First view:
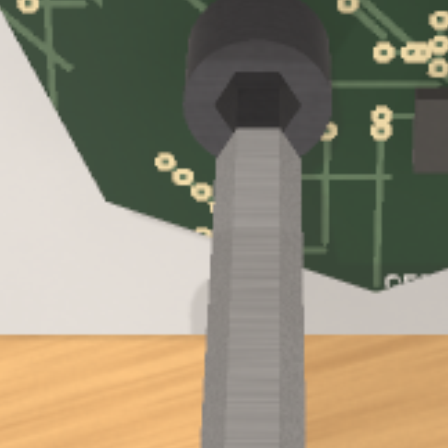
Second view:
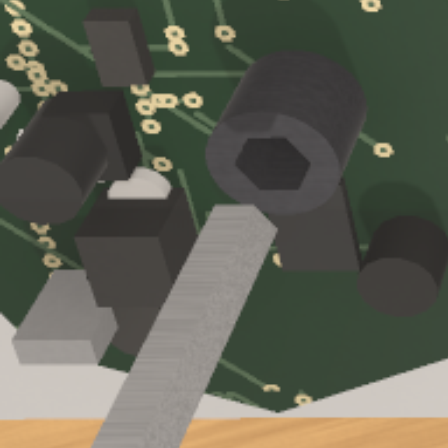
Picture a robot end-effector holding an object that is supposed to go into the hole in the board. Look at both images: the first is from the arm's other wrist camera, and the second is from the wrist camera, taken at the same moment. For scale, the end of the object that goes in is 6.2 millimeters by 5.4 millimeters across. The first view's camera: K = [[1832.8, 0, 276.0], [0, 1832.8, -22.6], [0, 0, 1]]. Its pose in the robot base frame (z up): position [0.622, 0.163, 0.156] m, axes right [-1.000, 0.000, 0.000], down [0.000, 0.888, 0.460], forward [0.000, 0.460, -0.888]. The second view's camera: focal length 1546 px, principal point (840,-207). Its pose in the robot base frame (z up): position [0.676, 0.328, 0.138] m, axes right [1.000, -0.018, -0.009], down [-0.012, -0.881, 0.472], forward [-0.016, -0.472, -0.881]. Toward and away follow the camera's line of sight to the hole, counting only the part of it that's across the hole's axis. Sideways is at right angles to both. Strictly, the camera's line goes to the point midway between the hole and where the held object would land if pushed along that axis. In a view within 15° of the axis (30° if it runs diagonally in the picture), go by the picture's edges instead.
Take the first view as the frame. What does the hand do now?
It's lined up and straight, so guide it straight in.
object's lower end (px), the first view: (258,156)
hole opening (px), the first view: (257,105)
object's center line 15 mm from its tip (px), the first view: (256,279)
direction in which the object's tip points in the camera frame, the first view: [0.00, -0.46, 0.89]
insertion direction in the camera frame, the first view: [0.00, -0.46, 0.89]
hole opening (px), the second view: (272,164)
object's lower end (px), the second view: (241,226)
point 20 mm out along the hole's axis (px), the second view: (185,345)
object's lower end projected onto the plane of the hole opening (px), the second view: (271,165)
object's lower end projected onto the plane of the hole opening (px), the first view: (259,104)
